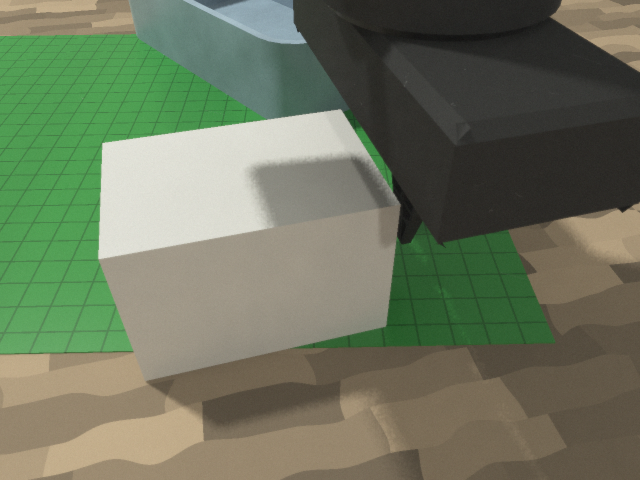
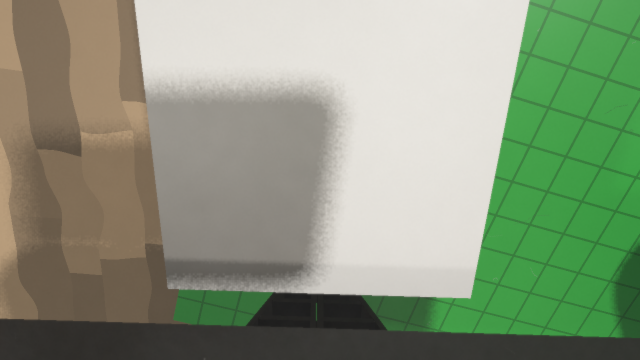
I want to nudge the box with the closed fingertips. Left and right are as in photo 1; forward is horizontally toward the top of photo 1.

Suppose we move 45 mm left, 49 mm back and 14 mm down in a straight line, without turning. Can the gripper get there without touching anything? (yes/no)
no
